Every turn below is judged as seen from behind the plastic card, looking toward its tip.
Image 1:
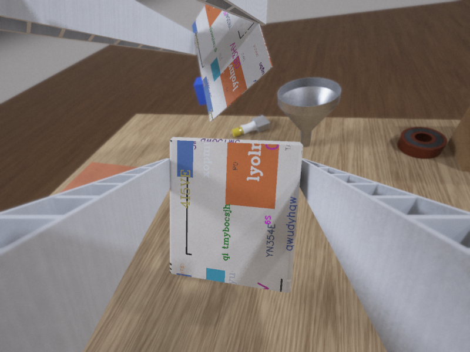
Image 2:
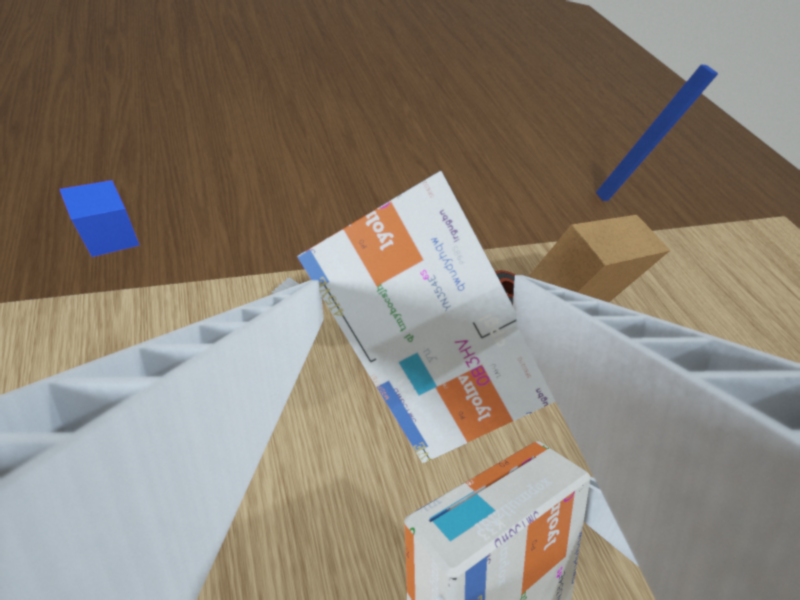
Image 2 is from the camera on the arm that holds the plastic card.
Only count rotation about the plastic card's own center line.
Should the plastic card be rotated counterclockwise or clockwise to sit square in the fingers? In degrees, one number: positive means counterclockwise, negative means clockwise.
2

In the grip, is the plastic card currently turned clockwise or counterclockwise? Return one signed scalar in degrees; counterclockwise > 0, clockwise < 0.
-2

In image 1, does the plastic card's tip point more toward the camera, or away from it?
Toward
